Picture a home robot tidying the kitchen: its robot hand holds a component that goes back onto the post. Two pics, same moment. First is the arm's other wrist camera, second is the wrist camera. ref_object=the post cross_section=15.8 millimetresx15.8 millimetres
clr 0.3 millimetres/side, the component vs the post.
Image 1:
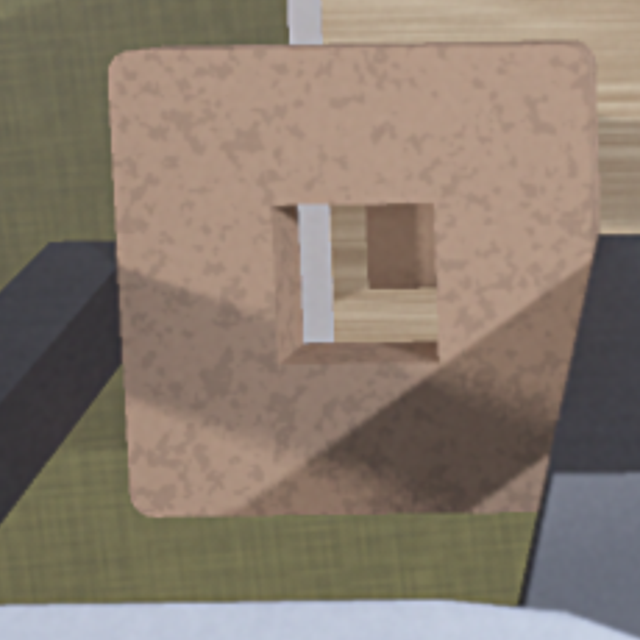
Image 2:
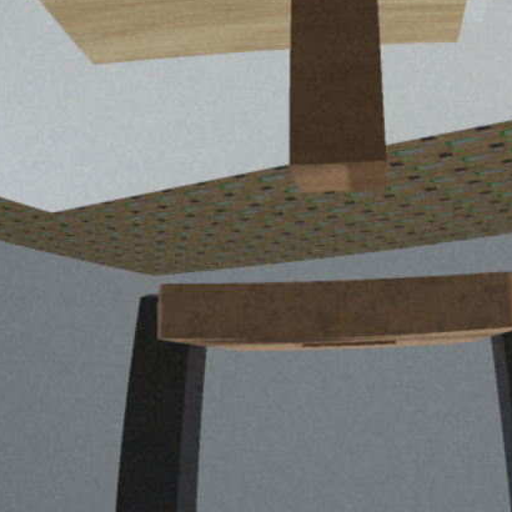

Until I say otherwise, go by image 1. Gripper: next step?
It's lined up and straight, so push it straight on.
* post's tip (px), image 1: [429, 225]
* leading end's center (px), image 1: [377, 266]
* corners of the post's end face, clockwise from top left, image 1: [363, 163], [491, 161], [495, 287], [368, 289]
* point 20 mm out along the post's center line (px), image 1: [381, 264]
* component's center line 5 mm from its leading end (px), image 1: [362, 278]
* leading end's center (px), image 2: [344, 300]
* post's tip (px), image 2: [340, 177]
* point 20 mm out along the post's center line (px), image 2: [344, 293]
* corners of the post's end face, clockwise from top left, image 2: [288, 165], [386, 160], [385, 188], [300, 192]
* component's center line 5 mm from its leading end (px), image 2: [346, 330]
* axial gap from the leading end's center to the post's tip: 21.1 mm
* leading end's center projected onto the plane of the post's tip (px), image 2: [341, 177]
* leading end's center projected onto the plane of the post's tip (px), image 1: [428, 225]
